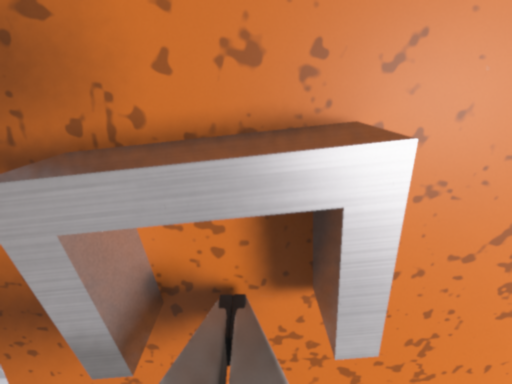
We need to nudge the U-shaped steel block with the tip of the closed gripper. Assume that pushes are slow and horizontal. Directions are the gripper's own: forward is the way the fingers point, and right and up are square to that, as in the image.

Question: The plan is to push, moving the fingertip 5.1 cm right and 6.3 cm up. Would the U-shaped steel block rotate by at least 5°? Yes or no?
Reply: Yes

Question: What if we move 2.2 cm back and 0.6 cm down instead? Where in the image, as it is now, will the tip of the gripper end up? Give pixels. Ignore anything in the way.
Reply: [230, 362]
